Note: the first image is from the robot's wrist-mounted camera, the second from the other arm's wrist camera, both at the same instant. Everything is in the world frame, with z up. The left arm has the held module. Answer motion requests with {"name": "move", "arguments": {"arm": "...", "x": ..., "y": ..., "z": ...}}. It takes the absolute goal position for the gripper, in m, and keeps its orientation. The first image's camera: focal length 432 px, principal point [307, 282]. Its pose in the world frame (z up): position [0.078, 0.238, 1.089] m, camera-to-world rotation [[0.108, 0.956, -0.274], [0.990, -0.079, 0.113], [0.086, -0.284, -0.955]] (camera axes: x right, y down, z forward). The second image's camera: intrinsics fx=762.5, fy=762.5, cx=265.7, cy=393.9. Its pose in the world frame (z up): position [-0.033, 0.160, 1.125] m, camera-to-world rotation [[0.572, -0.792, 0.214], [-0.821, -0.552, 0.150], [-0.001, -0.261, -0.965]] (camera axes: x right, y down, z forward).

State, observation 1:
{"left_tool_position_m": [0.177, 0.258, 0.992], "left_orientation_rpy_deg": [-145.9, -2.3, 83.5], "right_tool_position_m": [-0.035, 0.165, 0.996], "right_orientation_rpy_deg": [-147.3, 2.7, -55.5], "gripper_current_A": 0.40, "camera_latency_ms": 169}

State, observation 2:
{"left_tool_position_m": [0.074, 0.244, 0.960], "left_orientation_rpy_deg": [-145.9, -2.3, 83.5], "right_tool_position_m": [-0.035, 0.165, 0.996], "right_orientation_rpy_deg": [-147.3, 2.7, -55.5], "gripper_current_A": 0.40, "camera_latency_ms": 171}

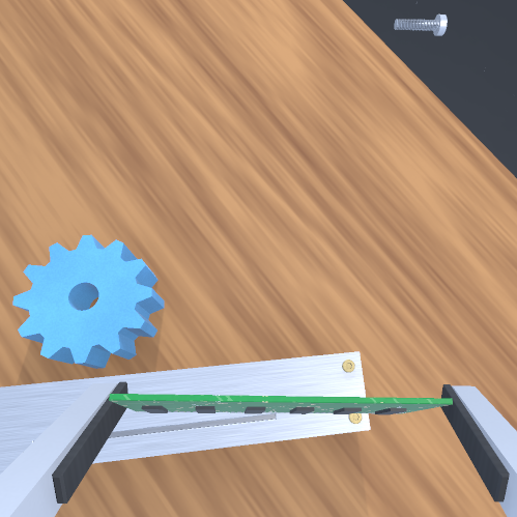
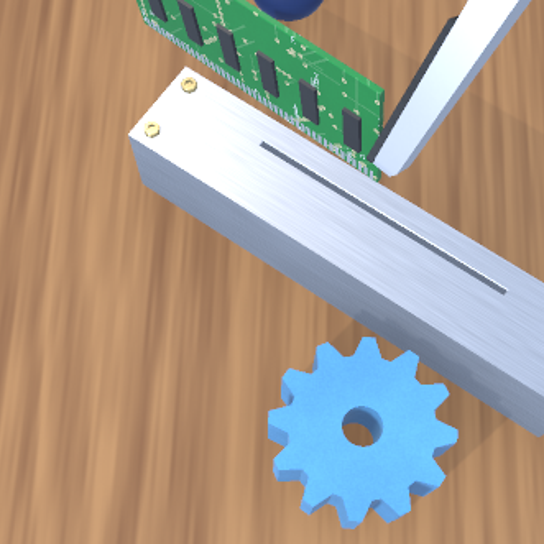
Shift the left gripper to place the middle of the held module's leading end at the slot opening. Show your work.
Now at [0.074, 0.244, 0.960]
Move by [0.002, -0.045, -0.025]
x: 0.074 + 0.002 = 0.076
y: 0.244 - 0.045 = 0.199
z: 0.960 - 0.025 = 0.935
Answer: {"name": "move", "arguments": {"arm": "left", "x": 0.076, "y": 0.199, "z": 0.935}}
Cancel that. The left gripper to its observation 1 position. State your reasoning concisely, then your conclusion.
Now at [0.074, 0.244, 0.960]
Move by [0.103, 0.014, 0.032]
x: 0.074 + 0.103 = 0.177
y: 0.244 + 0.014 = 0.258
z: 0.960 + 0.032 = 0.992
Answer: {"name": "move", "arguments": {"arm": "left", "x": 0.177, "y": 0.258, "z": 0.992}}
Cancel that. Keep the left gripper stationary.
{"name": "move", "arguments": {"arm": "left", "x": 0.074, "y": 0.244, "z": 0.960}}
